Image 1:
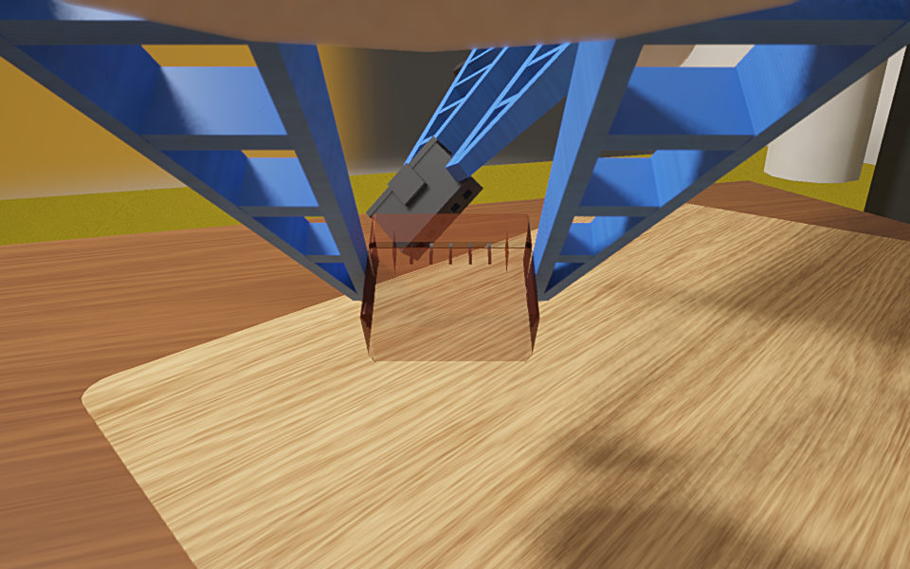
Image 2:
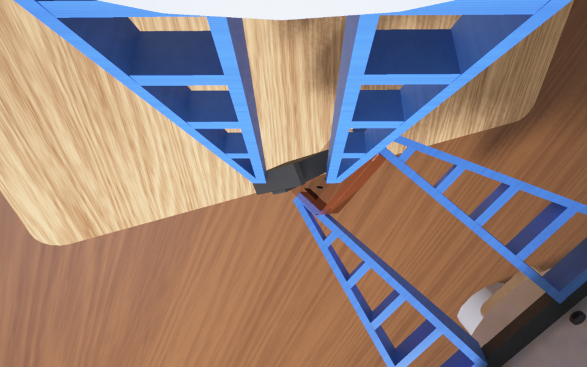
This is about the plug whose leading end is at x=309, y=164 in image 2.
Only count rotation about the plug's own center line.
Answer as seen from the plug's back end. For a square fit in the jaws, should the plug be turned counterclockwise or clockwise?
Clockwise
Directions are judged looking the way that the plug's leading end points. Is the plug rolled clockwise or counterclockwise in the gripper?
Counterclockwise
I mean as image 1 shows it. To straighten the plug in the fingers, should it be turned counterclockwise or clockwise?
Counterclockwise
